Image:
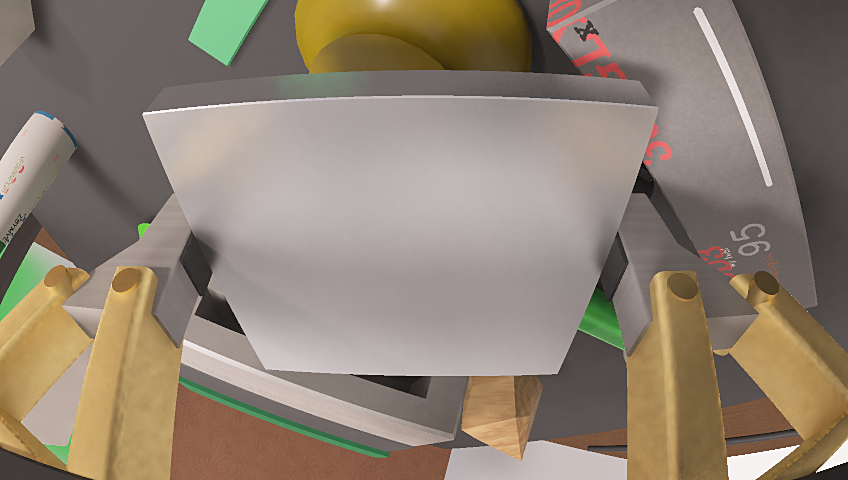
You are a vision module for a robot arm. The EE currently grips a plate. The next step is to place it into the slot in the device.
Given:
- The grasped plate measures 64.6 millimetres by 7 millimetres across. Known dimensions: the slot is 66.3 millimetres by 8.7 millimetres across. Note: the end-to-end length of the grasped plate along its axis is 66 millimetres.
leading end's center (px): [409, 362]
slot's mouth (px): [313, 344]
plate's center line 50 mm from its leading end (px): [396, 184]
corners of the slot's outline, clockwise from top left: [207, 286], [433, 369], [425, 399], [194, 314]
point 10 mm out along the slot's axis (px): [314, 335]
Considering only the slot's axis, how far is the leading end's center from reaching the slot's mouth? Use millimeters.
Hard to tell from nearly end-on: probably 19 to 33 mm. A side view would help.
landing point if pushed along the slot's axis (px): [388, 380]
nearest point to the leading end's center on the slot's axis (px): [318, 318]
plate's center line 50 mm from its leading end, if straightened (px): [502, 278]
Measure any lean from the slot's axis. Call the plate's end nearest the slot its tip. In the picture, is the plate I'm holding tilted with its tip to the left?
No
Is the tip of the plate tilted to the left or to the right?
The tip is tilted to the right.
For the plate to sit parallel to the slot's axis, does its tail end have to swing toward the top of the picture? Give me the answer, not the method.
no
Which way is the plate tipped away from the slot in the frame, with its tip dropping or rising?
dropping
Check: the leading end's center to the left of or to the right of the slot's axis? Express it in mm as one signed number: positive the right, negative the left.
+20.6
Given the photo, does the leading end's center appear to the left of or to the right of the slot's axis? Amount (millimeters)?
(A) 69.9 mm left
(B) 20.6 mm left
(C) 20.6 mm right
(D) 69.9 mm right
C
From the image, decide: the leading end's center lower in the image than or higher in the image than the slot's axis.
lower
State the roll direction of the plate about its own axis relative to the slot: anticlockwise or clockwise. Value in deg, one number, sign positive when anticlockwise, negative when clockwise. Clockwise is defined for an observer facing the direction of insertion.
+11.7
